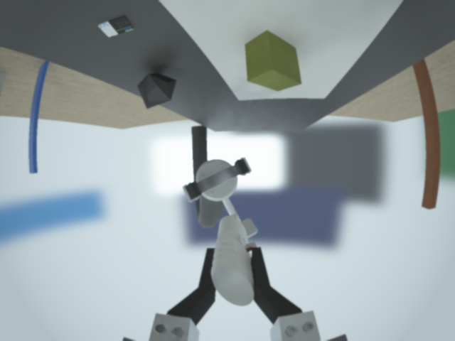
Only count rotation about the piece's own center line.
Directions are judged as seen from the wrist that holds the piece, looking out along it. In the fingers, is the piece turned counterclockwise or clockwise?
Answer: counterclockwise
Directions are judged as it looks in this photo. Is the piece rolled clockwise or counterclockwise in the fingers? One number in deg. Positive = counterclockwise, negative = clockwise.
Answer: 23.1
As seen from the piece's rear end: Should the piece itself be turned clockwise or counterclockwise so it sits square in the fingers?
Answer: clockwise
